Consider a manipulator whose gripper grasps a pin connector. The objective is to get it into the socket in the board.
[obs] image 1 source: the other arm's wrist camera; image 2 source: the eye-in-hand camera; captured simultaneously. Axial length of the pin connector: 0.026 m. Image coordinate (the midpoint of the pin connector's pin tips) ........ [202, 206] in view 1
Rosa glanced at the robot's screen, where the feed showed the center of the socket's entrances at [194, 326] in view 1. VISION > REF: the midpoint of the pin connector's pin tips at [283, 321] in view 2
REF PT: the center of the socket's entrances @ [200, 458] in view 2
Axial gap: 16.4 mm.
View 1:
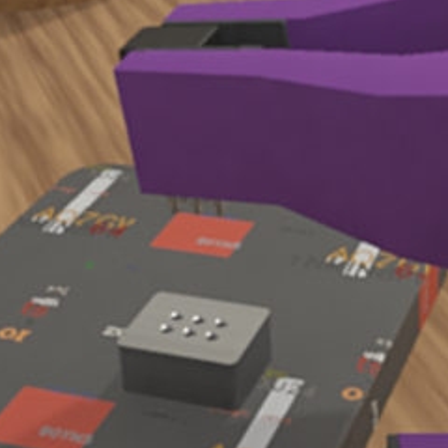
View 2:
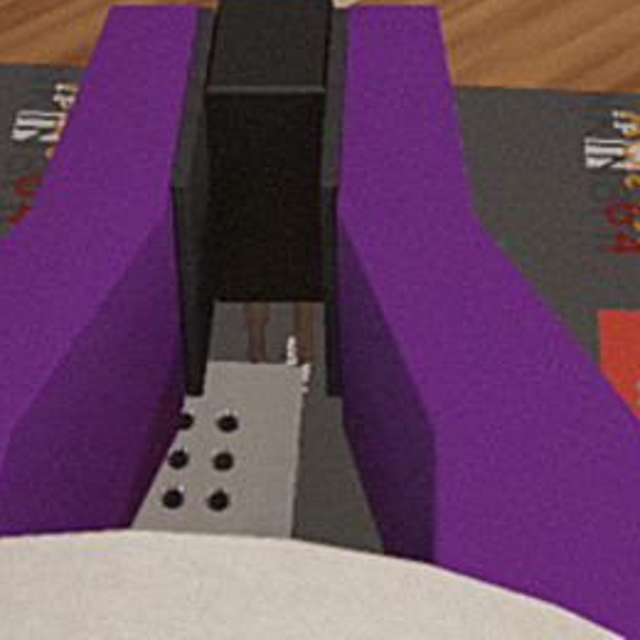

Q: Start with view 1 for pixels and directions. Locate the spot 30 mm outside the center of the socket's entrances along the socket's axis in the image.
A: [178, 138]
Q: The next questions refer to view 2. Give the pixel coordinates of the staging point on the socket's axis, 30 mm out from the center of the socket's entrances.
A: [196, 188]
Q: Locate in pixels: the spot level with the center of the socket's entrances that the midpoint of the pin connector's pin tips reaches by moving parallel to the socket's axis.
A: [281, 461]
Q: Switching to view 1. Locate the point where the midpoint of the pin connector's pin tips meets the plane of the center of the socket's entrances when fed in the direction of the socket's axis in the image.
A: [210, 304]
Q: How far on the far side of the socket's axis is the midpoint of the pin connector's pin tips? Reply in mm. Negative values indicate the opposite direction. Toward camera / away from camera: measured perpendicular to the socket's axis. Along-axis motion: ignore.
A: +5.7
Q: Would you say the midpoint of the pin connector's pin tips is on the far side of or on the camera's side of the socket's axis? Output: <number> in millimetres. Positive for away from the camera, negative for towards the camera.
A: +5.7
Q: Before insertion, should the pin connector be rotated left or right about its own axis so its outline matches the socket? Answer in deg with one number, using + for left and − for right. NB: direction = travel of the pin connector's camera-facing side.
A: +0.8
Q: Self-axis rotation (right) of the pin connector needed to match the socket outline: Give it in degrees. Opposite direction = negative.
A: -0.8
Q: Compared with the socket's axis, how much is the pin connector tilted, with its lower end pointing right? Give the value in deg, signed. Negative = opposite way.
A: +6.1
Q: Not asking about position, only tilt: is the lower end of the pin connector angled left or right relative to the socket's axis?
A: right
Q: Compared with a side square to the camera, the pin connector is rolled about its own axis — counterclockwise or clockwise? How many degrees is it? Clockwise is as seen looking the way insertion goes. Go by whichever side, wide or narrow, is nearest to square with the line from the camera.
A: 27.1° clockwise
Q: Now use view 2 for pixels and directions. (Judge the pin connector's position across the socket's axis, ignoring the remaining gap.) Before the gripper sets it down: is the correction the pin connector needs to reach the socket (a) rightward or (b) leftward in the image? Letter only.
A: b
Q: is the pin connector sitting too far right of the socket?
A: yes
